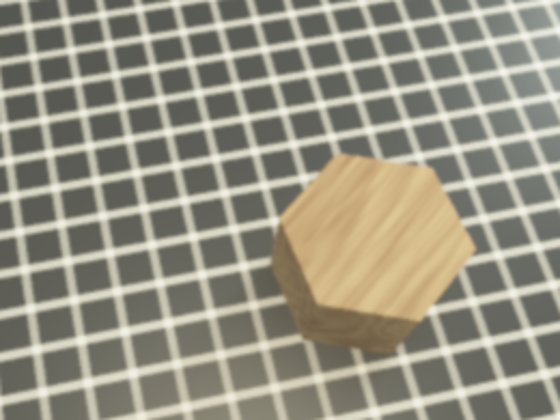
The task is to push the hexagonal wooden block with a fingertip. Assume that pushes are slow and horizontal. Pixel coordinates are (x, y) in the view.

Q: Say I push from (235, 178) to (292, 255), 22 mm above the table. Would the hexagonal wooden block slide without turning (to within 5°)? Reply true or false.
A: false
